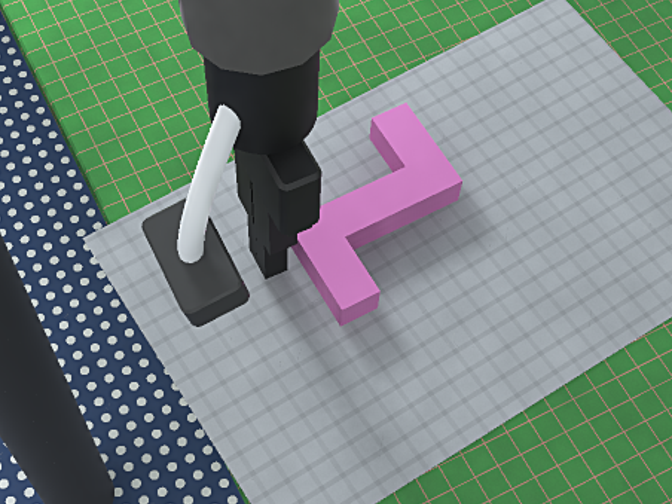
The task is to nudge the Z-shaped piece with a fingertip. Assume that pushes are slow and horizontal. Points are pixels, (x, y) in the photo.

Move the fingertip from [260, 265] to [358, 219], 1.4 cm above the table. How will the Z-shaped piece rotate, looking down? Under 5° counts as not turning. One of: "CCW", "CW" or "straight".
straight
